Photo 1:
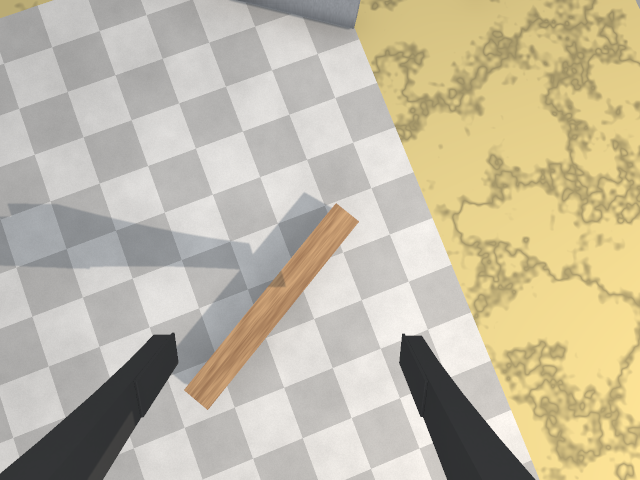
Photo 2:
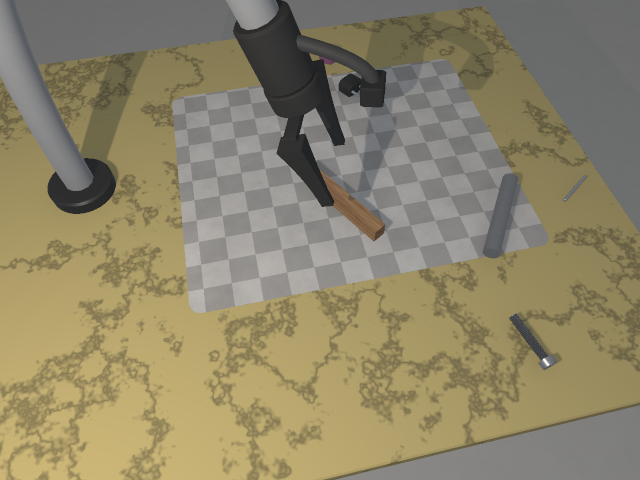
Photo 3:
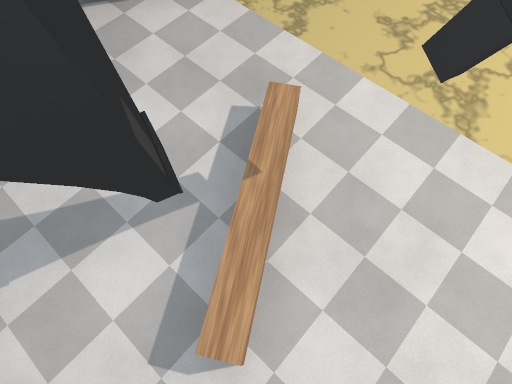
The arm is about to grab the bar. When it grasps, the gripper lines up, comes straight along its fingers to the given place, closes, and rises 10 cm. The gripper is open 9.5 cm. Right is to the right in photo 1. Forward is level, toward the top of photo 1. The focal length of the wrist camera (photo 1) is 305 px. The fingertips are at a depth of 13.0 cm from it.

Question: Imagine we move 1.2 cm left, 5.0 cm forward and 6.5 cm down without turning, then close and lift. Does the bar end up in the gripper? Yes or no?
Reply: No

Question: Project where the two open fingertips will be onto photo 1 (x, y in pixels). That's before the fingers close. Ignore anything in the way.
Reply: [206, 239] and [353, 240]

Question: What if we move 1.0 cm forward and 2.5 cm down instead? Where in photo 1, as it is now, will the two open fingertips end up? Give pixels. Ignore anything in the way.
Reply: [199, 313] and [386, 314]

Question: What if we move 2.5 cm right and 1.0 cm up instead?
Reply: [230, 354] and [471, 355]
